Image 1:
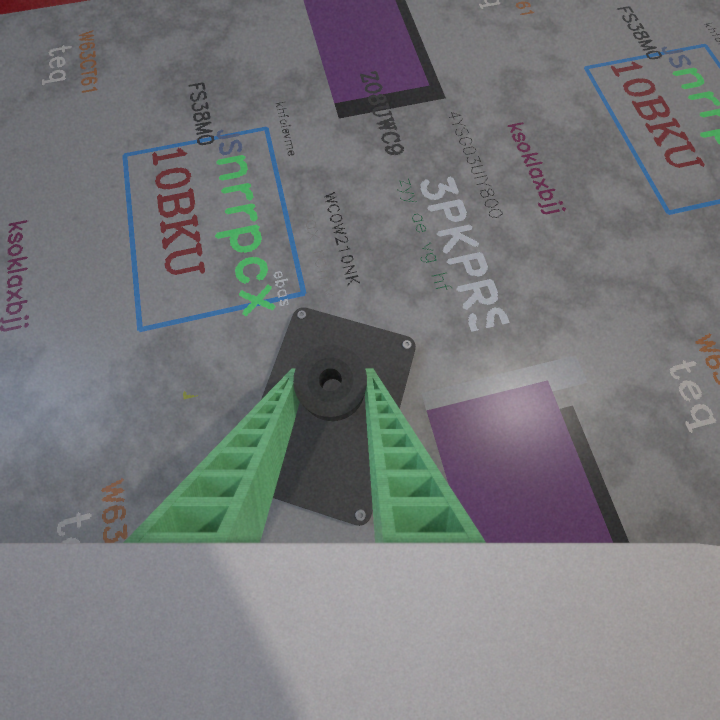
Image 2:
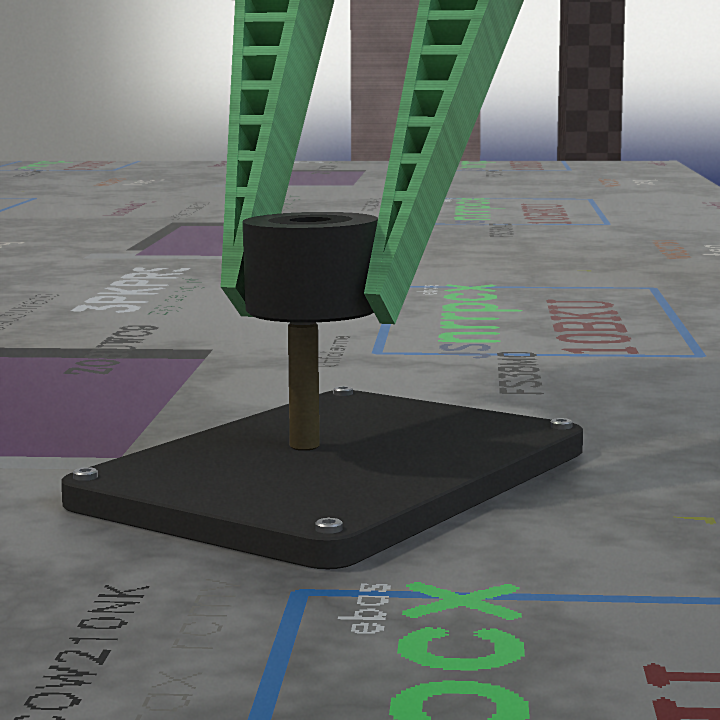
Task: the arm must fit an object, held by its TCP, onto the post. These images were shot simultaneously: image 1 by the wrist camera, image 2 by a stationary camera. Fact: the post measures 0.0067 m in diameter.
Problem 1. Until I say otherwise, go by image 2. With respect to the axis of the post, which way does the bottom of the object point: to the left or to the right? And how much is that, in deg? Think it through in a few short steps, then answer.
Bottom at [312, 311]
10 mm back along its center line: [311, 265]
If it were straight, that would be at [312, 265]
The difference has a component of 0.6 px to the left
At about 4.63 px/mm, that's 0.6 / 4.63 = 0.1 mm
Its tail end leans asin(0.1 / 10) = 1° that way, so its bottom points to the right
Final answer: Right, 1°

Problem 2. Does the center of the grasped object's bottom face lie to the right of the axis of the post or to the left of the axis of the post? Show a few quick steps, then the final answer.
Bottom at [312, 311], post at [302, 322]
Gap along the axis ≈ 3.7 mm
Pushed straight on, it lands at [312, 327]
Its miss has a component of 9.8 px to the right
Scale that way ≈ 4.55 px/mm
Offset = 9.8 / 4.55 = 2.2 mm
Final answer: Right

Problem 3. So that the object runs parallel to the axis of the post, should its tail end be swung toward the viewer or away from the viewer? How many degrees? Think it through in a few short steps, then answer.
If it were straight, the object would be seen about 80° from end-on
It's seen about 80° from end-on
Its tail end leans 80 - 80 = 0°
Final answer: 0°

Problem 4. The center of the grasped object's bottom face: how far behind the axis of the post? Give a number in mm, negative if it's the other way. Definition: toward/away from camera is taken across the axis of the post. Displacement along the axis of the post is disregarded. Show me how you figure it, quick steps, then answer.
Bottom at [312, 311], post at [302, 322]
Gap along the axis ≈ 3.7 mm
Pushed straight on, it lands at [312, 327]
Its miss has a component of 4.9 px toward the viewer
Scale that way ≈ 0.82 px/mm
Offset = 4.9 / 0.82 = 6.0 mm
Final answer: -6.0

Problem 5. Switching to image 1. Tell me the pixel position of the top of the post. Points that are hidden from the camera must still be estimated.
[341, 400]

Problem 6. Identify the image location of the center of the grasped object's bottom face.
[332, 389]

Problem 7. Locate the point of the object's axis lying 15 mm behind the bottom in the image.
[331, 382]

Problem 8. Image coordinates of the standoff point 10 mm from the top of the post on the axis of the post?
[341, 397]

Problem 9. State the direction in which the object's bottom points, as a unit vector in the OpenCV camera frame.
[-0.01, 0.26, 0.97]

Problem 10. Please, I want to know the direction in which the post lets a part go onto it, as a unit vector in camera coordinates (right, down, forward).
[0.00, 0.25, 0.97]

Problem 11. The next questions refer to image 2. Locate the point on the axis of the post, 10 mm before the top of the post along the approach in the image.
[302, 278]

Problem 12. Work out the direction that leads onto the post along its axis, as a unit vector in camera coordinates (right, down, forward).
[0.01, 0.98, 0.20]

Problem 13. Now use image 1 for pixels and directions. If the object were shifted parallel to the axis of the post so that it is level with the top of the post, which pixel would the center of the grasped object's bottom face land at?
[333, 390]

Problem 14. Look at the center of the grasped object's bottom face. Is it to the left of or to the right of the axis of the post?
Left

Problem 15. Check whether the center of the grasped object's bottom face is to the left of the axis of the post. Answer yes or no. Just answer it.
Yes
